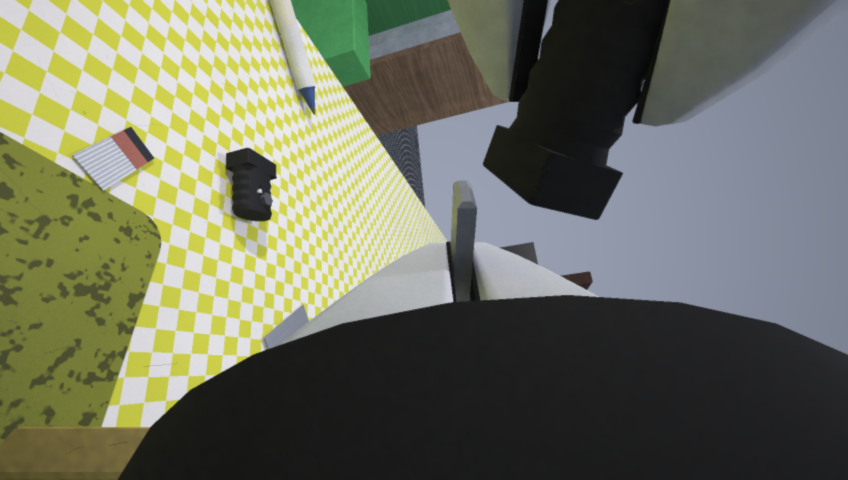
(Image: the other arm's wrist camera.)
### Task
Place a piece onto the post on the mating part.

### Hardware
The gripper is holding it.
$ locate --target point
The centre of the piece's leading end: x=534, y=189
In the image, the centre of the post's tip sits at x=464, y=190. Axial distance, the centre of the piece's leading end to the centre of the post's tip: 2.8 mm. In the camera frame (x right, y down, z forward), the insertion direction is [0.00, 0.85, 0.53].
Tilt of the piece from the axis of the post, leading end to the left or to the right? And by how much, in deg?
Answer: 15 degrees left
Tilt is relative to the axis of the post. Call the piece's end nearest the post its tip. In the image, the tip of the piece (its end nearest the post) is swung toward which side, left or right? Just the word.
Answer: left
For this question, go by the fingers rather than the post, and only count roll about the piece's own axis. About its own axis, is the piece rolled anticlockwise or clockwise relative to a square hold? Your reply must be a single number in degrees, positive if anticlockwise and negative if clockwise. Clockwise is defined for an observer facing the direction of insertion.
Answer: -26
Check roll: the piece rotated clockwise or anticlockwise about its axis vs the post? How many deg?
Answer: 11 degrees anticlockwise
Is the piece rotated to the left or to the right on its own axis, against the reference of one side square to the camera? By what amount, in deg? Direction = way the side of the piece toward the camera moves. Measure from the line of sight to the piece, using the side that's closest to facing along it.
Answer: 33 degrees right
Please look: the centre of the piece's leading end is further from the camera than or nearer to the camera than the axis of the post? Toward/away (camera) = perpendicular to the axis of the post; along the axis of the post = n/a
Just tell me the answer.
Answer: nearer
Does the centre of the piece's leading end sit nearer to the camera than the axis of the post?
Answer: yes
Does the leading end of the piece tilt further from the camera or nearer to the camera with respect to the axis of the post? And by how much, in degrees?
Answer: 11 degrees nearer
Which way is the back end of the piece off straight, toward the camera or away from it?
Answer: Away from the camera, by 11°.
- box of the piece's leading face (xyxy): [480, 164, 601, 221]
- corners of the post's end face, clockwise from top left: x=458, y=180, x=466, y=180, x=472, y=201, x=462, y=201
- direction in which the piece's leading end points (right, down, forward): [-0.29, 0.87, 0.39]
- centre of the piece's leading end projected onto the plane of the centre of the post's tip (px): x=531, y=203
